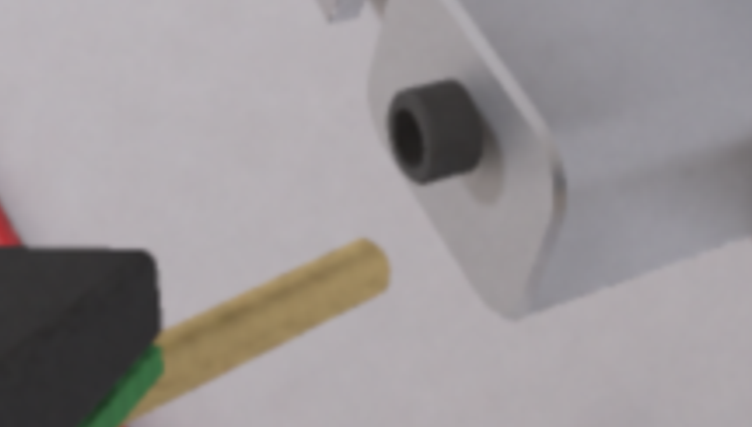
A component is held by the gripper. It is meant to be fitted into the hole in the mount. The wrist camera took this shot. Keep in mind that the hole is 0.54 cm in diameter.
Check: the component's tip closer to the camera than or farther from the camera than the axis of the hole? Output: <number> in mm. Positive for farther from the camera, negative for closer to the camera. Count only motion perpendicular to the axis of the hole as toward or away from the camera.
-3.3

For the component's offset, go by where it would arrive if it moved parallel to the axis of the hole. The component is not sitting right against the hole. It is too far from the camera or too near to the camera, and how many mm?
Too near to the camera, by 3.3 mm.

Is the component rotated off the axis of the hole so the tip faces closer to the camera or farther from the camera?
farther

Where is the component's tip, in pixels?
(376, 262)

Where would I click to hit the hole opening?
(408, 138)

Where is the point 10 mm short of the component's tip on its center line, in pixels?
(273, 313)

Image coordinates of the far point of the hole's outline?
(395, 143)

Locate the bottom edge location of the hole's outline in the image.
(416, 169)

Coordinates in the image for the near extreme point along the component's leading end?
(388, 259)

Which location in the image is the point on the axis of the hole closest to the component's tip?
(333, 157)

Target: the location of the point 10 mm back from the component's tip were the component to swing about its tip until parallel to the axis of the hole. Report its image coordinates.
(257, 299)

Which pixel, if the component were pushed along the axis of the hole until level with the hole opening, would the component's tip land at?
(452, 239)
